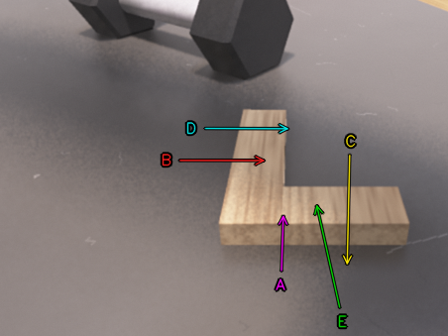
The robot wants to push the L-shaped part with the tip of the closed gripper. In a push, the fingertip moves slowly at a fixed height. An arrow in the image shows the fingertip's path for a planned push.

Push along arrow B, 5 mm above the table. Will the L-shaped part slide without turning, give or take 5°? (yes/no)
no
